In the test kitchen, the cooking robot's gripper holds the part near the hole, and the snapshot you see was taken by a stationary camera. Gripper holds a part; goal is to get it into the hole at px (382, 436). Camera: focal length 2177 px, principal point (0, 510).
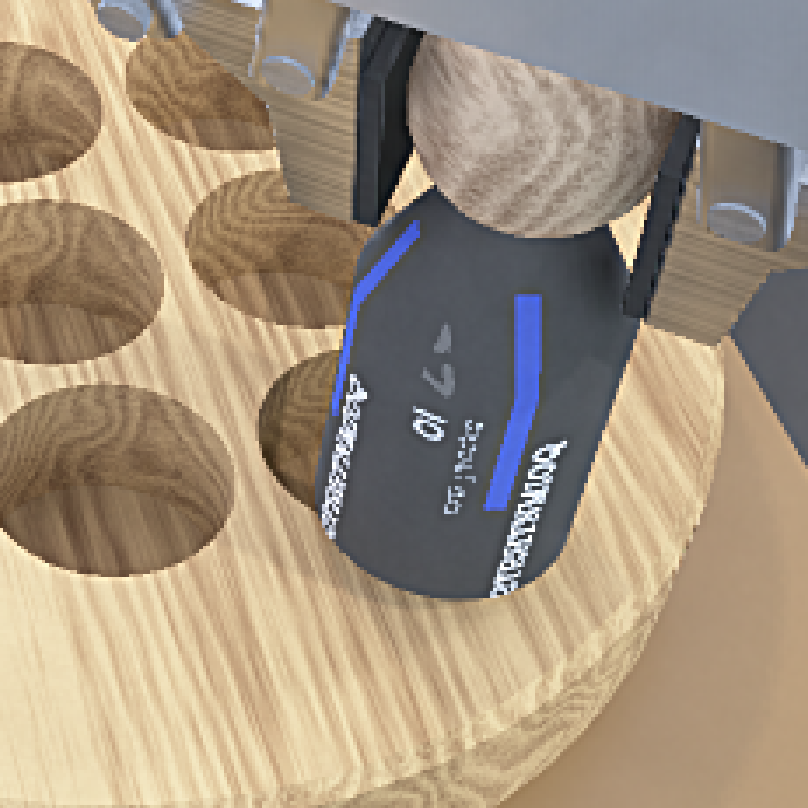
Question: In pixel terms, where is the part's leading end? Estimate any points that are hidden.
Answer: (441, 501)
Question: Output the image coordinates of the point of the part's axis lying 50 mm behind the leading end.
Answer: (539, 132)
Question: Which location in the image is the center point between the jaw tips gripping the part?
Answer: (515, 228)
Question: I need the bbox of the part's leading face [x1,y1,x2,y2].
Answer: [318, 411, 565, 599]
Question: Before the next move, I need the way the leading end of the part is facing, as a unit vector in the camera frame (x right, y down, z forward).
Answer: [-0.02, 0.64, 0.77]
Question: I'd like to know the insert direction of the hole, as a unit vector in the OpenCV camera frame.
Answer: [-0.02, 0.64, 0.77]
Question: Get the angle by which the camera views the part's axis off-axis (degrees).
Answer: 42 degrees
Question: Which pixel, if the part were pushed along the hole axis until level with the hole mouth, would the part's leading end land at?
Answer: (436, 520)
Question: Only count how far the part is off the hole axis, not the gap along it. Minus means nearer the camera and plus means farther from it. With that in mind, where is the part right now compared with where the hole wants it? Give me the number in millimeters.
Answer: -10 mm
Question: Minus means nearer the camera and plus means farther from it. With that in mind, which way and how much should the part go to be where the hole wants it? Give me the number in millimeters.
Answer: +10 mm
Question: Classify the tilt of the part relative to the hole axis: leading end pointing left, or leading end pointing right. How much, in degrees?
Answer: 0 degrees
